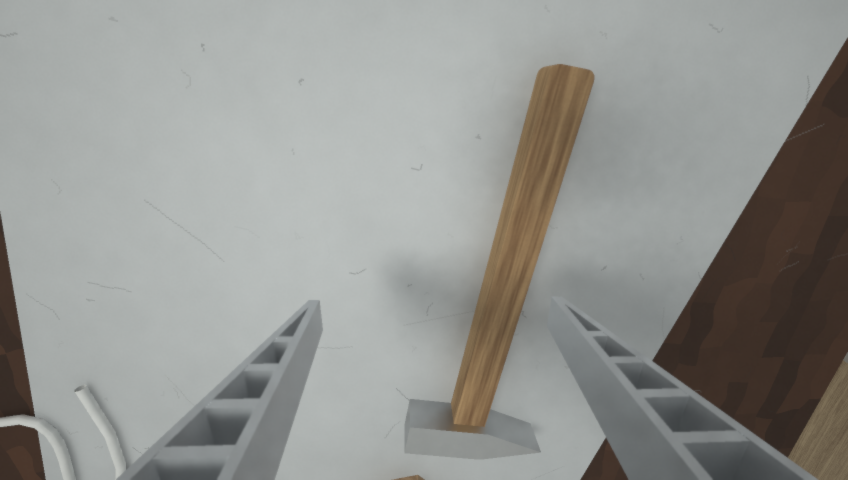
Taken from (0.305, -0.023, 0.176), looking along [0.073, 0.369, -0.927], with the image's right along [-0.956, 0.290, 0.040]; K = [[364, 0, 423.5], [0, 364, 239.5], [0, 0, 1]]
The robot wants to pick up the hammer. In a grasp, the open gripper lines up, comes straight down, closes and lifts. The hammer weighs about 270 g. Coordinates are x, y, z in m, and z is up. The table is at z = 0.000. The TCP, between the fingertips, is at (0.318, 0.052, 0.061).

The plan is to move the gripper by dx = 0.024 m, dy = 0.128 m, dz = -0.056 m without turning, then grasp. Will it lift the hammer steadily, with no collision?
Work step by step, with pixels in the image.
Open fingertips: (384, 436) and (514, 432)
Their height above the table: 0.005 m
Way in: a finger hits the hammer at (528, 453).
Answer: No
